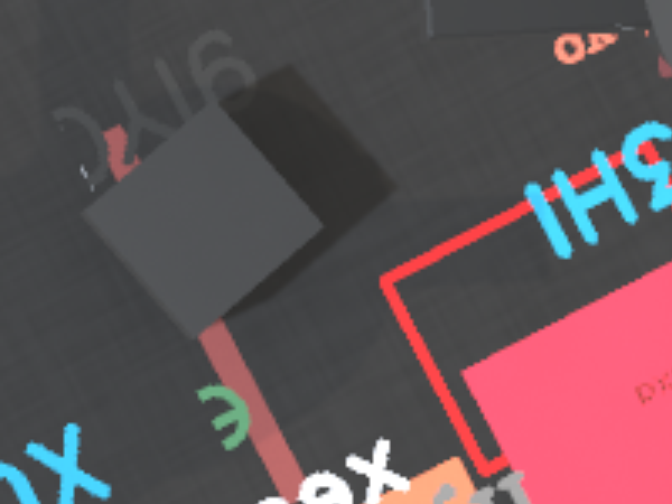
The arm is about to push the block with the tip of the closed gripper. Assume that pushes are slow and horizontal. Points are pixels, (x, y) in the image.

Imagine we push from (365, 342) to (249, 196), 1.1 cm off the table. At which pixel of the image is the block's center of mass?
(200, 220)

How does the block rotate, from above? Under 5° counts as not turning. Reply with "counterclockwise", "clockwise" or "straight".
counterclockwise
